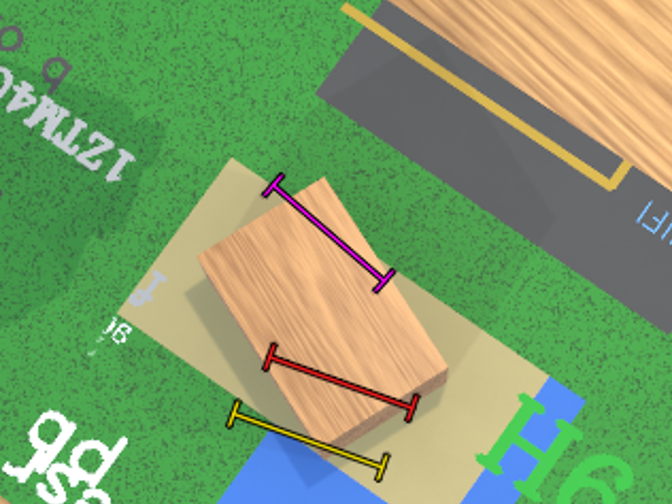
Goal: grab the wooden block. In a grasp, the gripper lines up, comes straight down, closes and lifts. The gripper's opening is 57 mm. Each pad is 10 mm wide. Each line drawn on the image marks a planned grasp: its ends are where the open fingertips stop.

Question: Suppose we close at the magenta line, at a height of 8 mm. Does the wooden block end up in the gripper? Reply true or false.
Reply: false
